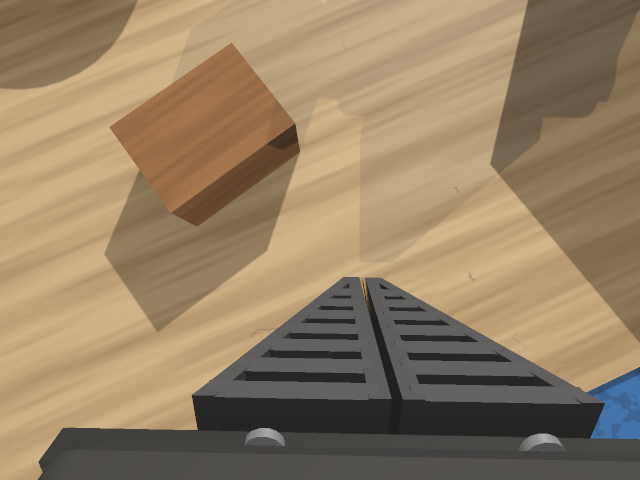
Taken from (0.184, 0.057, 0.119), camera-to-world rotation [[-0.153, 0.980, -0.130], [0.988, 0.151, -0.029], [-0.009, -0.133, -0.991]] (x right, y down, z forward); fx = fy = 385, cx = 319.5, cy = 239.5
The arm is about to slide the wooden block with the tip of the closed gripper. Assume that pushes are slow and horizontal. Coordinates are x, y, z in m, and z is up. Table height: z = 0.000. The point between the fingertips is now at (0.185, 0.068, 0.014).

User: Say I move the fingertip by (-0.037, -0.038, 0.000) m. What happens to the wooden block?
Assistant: It slides, and turns counterclockwise by about 15° (seen from above).

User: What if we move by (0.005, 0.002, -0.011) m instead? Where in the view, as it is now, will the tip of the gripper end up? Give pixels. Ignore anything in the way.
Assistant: (360, 318)

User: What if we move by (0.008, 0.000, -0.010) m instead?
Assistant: (353, 330)

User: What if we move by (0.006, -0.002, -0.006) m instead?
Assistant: (349, 322)

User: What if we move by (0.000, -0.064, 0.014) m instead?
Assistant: (99, 262)
